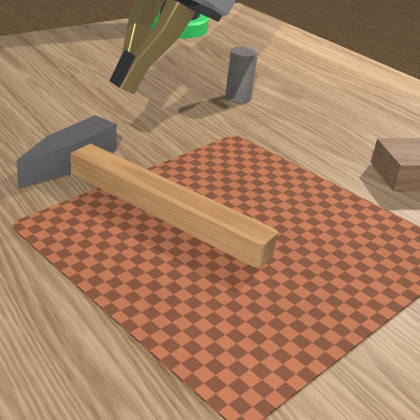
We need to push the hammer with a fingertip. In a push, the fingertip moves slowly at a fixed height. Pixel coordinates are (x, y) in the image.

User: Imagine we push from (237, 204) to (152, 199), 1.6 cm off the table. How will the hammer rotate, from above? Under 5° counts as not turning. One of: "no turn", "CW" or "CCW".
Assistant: CW
